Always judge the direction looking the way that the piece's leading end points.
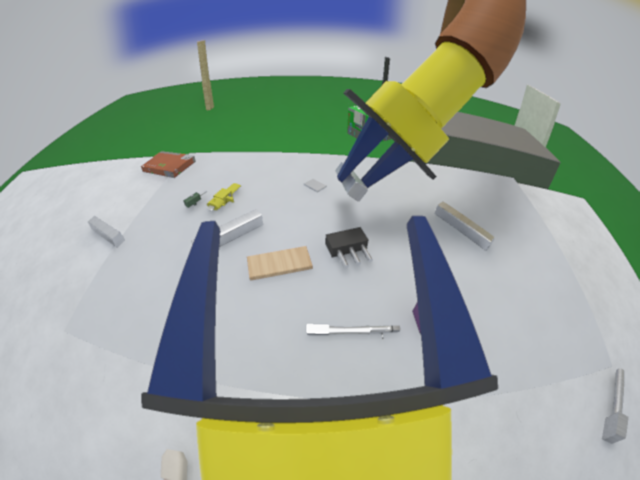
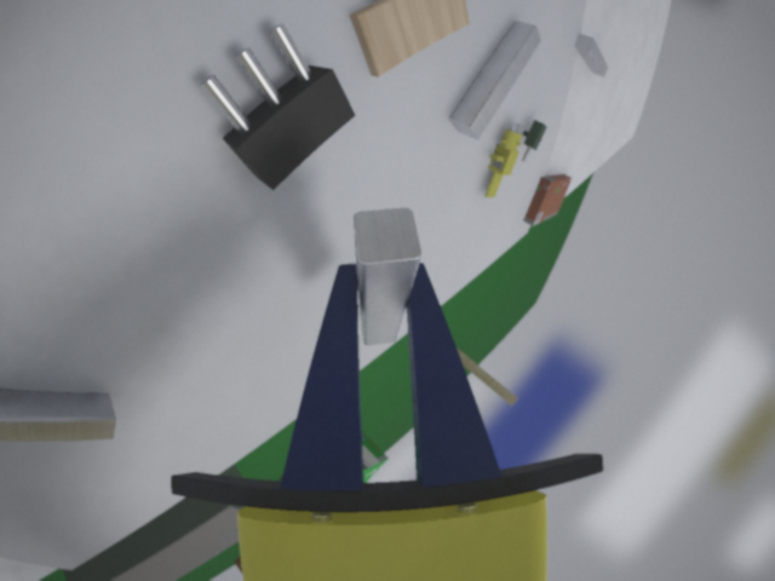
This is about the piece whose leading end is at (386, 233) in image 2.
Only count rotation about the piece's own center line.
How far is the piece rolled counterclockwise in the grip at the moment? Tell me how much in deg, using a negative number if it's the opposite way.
-6
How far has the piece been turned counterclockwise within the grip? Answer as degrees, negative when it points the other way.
-6
